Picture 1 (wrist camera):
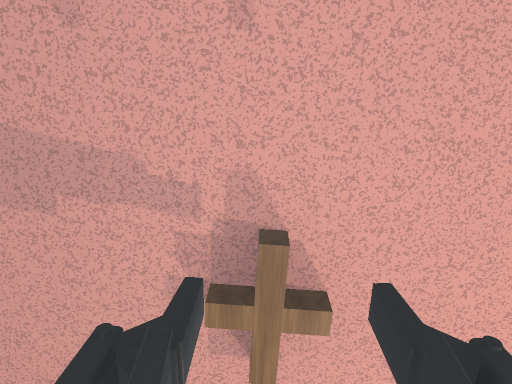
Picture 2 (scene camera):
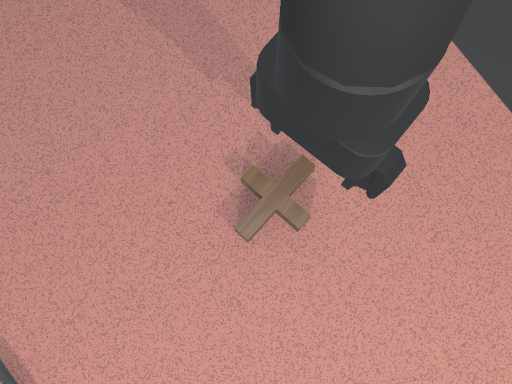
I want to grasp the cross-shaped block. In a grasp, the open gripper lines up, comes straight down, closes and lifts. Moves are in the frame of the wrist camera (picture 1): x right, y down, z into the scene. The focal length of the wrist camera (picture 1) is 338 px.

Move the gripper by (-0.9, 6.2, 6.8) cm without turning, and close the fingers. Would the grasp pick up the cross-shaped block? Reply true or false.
true

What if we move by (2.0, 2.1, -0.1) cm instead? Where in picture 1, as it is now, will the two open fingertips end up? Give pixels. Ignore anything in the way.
(257, 354) and (426, 360)

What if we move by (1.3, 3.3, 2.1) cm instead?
(241, 355) and (383, 360)

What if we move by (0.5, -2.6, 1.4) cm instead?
(220, 222) and (370, 226)

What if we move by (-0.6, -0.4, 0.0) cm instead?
(187, 285) and (354, 291)

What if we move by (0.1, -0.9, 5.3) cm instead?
(220, 249) and (337, 252)

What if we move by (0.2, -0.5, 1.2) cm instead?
(213, 275) and (365, 280)
